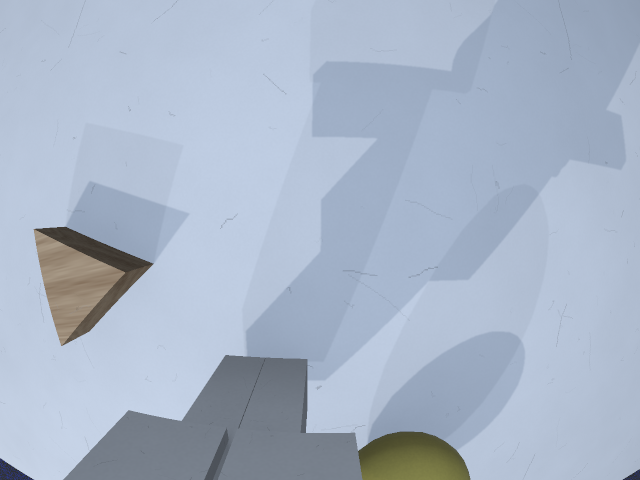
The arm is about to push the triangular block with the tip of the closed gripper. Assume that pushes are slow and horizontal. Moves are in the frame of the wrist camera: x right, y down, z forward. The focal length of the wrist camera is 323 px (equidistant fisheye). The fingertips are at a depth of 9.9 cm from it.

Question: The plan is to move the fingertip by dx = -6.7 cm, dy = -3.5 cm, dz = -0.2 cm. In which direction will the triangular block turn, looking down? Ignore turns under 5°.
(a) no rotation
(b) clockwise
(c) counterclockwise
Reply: c

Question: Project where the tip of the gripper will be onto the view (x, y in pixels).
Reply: [87, 273]

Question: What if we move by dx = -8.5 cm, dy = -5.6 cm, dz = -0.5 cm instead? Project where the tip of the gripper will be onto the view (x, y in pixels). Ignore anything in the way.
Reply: [52, 215]

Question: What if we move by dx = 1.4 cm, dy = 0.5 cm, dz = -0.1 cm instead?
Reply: [310, 396]
